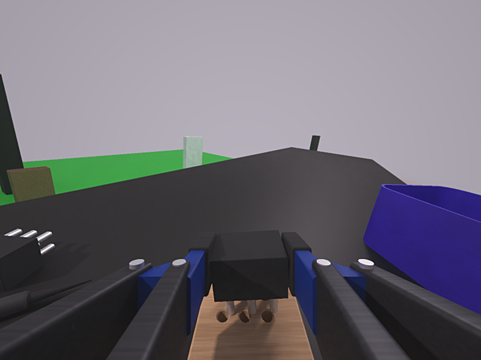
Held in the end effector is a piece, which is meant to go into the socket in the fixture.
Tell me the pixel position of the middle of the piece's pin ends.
(251, 300)

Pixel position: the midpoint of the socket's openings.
(245, 304)

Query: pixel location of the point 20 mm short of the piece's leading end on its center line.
(249, 271)

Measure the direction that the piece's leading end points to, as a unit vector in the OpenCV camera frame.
[0.06, 0.97, 0.23]

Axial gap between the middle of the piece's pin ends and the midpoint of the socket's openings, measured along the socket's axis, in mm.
1.4 mm

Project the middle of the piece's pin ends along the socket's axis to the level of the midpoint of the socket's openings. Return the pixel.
(251, 302)

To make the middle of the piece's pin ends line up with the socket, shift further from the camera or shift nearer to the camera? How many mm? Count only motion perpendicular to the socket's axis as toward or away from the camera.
1.7 mm nearer

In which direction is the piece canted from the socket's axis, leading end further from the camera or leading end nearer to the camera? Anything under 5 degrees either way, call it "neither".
neither

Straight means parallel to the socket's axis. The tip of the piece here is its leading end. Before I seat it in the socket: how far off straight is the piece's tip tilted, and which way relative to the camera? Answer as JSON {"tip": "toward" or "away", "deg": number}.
{"tip": "toward", "deg": 3}

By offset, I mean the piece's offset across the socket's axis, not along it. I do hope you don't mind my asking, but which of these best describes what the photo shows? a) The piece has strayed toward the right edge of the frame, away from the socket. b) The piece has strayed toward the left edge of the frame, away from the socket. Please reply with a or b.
a

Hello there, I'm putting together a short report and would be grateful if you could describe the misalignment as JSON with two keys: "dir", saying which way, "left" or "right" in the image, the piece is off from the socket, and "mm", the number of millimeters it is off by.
{"dir": "right", "mm": 3.9}

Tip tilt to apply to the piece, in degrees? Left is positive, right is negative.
+4°

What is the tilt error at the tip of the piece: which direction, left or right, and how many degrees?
Right, 4°
